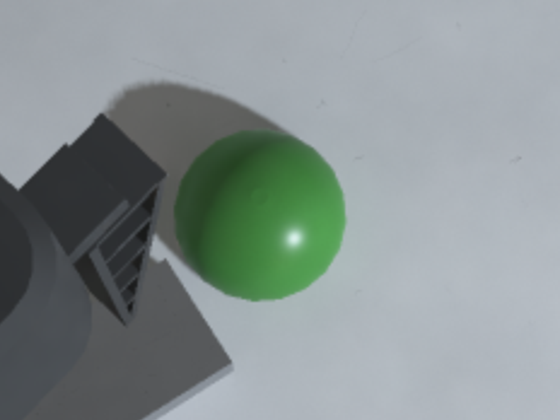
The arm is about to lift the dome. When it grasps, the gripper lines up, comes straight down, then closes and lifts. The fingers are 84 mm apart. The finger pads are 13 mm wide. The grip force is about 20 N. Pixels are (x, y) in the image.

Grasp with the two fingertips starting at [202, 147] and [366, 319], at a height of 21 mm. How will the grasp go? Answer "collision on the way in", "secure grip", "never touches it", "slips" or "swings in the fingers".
slips
